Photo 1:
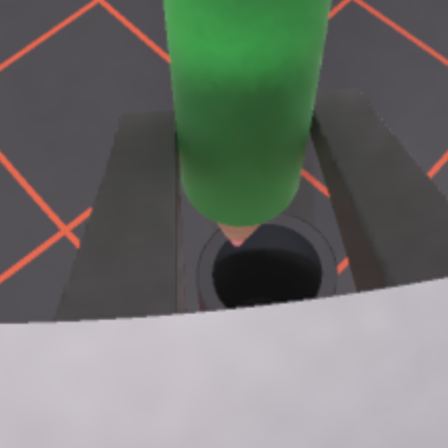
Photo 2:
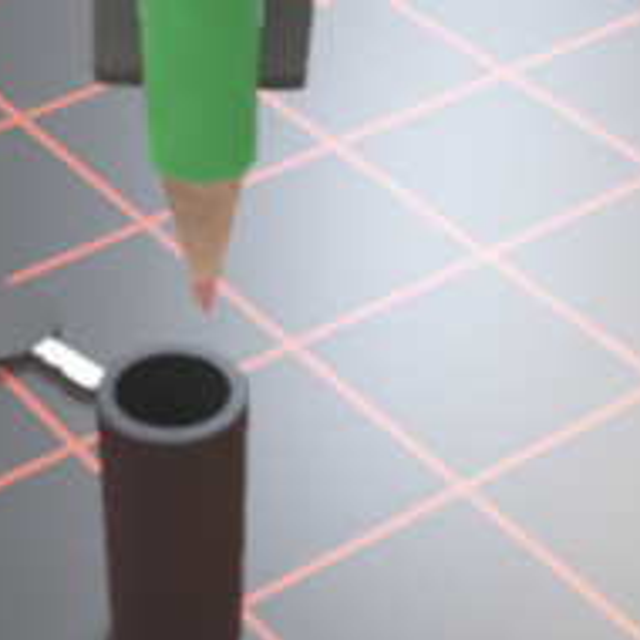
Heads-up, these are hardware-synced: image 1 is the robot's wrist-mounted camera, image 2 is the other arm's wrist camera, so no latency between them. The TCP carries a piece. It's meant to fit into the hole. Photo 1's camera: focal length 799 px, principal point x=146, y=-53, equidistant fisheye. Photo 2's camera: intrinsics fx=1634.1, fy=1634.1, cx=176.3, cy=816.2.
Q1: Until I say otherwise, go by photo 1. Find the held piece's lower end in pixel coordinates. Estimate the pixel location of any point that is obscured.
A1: x=237, y=241

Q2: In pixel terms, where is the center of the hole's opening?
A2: x=267, y=273

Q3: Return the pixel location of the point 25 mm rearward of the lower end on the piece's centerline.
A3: x=240, y=175

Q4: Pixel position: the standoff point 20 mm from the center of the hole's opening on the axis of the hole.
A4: x=271, y=228

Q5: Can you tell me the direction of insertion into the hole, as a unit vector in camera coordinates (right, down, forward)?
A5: [0.10, 0.70, 0.71]

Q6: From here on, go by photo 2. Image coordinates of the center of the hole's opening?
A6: x=172, y=389

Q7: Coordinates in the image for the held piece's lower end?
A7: x=204, y=310

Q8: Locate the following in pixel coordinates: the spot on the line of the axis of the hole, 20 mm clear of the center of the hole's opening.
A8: x=170, y=286

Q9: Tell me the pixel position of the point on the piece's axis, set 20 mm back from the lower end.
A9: x=202, y=192

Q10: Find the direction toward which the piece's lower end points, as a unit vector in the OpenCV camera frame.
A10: [0.03, 0.63, 0.78]

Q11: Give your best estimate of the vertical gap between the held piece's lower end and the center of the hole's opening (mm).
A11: 15.8

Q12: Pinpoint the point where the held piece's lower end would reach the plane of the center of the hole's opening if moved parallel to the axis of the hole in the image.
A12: x=204, y=391

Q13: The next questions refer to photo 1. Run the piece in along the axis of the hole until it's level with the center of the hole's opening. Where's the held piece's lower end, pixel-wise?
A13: x=237, y=275

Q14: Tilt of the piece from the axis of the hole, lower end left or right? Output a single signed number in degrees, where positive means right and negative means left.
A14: -1

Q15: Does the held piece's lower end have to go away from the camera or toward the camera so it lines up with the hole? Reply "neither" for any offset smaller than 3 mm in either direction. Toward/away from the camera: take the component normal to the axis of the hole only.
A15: neither

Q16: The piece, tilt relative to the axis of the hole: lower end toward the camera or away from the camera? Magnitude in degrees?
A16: 2° away
